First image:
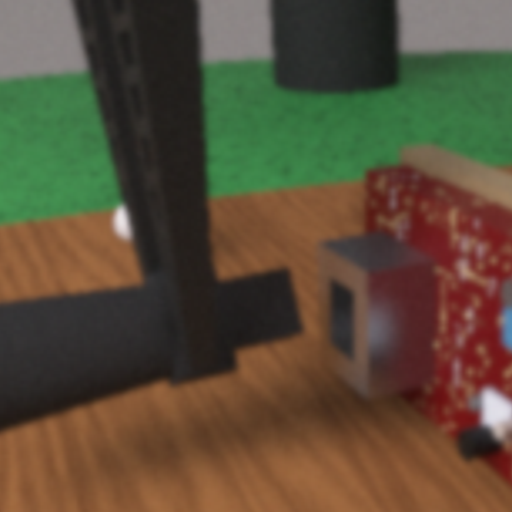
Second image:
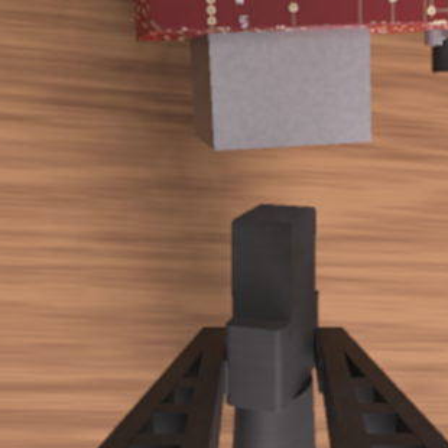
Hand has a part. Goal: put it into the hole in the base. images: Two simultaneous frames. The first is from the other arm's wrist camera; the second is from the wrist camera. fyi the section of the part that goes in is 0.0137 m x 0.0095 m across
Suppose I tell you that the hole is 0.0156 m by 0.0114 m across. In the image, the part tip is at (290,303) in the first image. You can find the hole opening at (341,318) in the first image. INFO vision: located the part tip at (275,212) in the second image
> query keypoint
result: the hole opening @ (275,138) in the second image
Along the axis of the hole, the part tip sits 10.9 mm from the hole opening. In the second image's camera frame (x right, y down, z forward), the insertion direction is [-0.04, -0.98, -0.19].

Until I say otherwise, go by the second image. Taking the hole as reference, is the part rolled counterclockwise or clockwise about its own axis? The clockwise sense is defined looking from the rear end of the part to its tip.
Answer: counterclockwise
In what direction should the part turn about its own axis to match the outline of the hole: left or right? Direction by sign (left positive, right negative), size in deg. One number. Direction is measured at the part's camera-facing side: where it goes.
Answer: -28
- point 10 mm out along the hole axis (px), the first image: (298,327)
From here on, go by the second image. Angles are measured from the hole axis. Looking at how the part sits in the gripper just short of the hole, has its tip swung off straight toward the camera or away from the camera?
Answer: Its tip has swung 2° toward the camera.
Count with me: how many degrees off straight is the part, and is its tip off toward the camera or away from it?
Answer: 2 degrees, toward the camera.
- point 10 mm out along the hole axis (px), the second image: (278,201)
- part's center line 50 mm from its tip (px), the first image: (51,354)
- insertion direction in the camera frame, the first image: [0.94, -0.20, 0.29]
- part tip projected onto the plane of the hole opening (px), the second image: (272,141)
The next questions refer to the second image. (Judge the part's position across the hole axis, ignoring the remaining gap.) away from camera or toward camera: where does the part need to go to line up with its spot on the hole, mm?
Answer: away from camera, 5.1 mm
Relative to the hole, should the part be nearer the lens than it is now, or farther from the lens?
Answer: Farther
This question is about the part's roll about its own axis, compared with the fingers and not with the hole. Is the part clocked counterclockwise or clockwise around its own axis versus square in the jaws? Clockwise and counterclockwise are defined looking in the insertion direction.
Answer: counterclockwise
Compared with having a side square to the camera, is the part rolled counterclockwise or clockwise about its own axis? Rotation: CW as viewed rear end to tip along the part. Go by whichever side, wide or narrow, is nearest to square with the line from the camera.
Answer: counterclockwise
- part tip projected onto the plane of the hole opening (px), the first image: (338,294)
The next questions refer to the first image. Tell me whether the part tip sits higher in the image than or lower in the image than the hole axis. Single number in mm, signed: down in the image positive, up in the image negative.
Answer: -5.1
